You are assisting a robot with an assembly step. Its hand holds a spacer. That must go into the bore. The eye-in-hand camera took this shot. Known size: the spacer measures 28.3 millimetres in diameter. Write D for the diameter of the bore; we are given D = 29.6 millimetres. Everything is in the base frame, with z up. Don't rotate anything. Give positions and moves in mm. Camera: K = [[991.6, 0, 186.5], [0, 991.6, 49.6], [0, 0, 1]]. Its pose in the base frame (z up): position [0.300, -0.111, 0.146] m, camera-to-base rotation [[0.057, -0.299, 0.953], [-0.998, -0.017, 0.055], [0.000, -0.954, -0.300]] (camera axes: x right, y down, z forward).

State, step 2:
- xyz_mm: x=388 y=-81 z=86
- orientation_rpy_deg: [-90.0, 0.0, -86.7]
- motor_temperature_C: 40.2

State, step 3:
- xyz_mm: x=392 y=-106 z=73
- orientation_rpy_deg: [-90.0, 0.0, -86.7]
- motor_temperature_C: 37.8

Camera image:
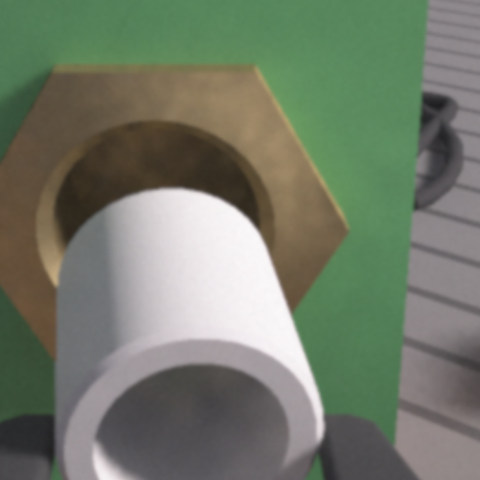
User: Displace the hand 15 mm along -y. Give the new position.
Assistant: x=392 y=-121 z=73
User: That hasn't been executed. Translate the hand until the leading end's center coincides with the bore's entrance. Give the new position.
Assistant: x=401 y=-104 z=76
